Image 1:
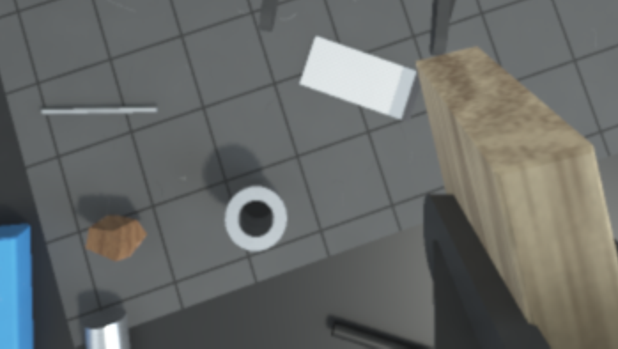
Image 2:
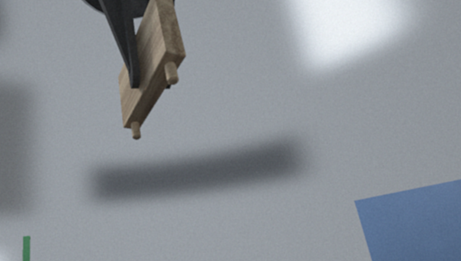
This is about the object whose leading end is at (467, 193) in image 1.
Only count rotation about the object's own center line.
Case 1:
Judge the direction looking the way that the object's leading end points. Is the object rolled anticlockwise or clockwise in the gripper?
Anticlockwise
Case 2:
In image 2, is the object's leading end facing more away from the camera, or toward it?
Toward
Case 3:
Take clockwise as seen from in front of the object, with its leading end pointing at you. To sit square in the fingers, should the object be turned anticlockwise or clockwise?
Anticlockwise
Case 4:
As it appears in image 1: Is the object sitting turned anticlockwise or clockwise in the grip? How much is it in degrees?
14 degrees anticlockwise
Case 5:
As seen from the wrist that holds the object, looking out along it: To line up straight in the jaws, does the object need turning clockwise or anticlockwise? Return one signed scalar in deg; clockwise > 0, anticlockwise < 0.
+14
